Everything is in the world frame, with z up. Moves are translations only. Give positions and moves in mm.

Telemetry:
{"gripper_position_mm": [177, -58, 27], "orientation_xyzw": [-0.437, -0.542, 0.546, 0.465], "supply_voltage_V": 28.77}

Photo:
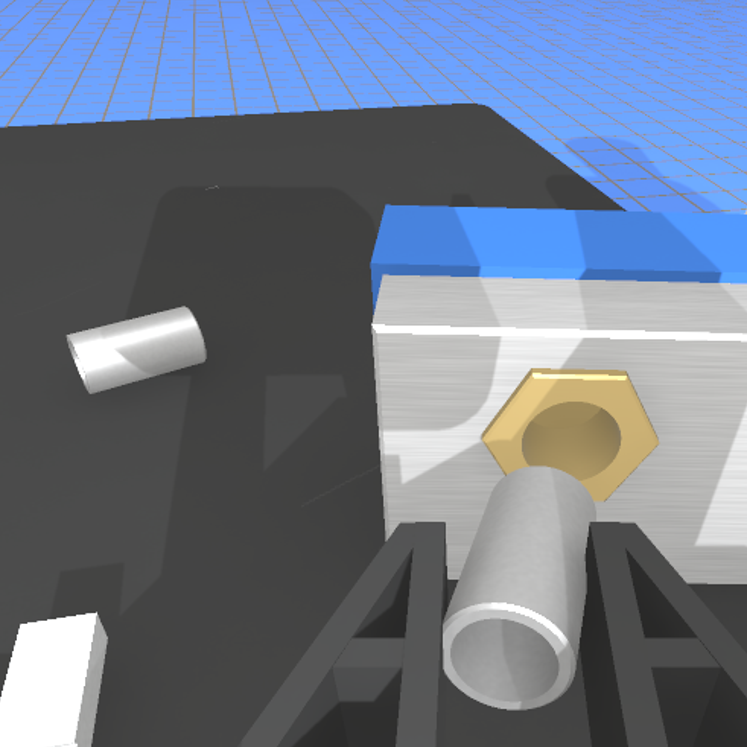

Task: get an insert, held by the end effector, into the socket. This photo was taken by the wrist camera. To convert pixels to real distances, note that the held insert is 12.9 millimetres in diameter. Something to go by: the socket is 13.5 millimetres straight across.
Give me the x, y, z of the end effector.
[177, -58, 27]
